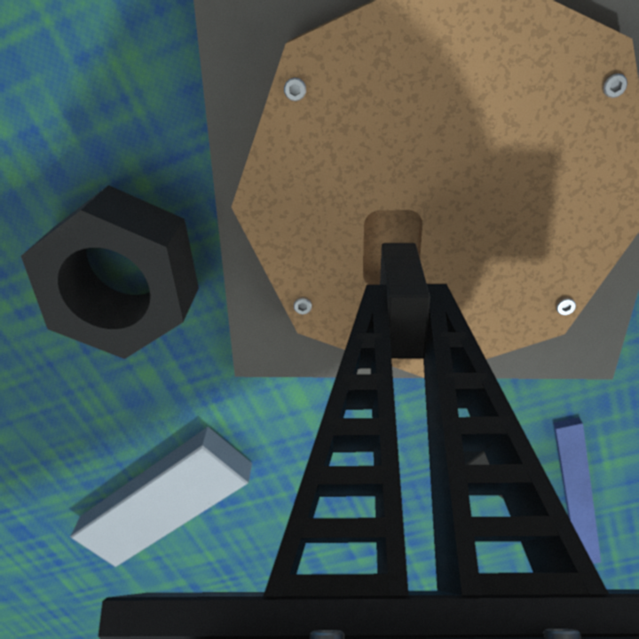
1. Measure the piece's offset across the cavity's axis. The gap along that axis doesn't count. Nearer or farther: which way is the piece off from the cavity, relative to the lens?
Nearer

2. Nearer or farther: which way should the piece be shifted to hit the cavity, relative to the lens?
Farther
